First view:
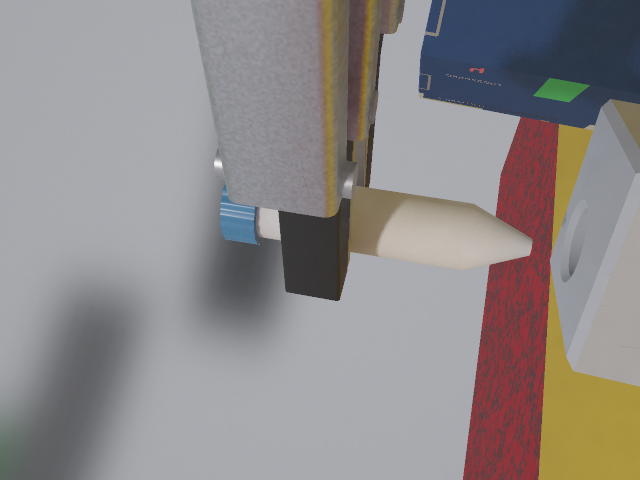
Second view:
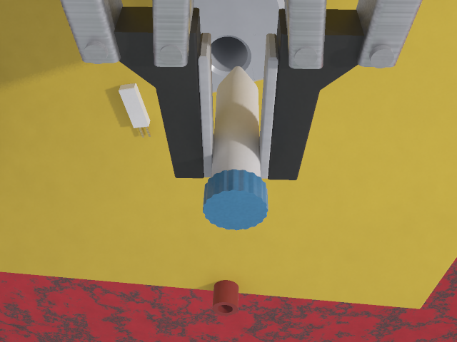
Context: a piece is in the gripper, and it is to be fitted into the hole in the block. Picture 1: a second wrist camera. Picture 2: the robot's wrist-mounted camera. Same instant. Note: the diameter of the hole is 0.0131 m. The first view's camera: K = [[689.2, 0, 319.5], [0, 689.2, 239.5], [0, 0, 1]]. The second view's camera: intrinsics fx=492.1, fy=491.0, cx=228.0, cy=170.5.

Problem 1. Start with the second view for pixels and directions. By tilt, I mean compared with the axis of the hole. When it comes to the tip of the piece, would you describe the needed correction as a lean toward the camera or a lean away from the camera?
Away
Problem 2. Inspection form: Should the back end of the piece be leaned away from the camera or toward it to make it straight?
The back end should be leaned 3° toward the camera.
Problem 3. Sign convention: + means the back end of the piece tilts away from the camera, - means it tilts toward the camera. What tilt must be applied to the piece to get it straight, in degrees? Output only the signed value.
-3
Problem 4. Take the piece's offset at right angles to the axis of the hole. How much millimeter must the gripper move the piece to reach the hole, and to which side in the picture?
3.6 mm to the left
